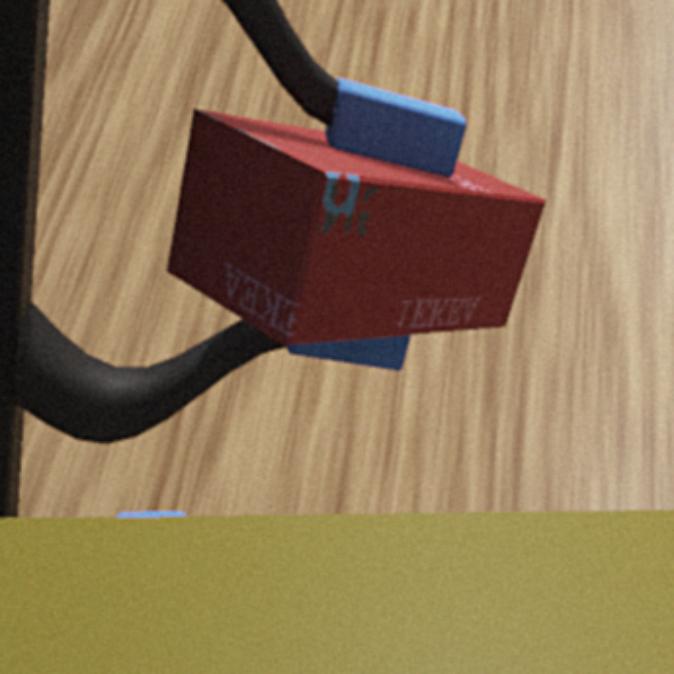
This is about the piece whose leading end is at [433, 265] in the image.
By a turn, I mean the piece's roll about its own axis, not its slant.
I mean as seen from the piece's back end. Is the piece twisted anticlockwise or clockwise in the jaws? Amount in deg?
Anticlockwise, 3°
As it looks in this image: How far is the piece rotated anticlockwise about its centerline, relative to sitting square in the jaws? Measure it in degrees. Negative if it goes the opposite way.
-3
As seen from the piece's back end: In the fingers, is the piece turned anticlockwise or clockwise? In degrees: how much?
Anticlockwise, 3°
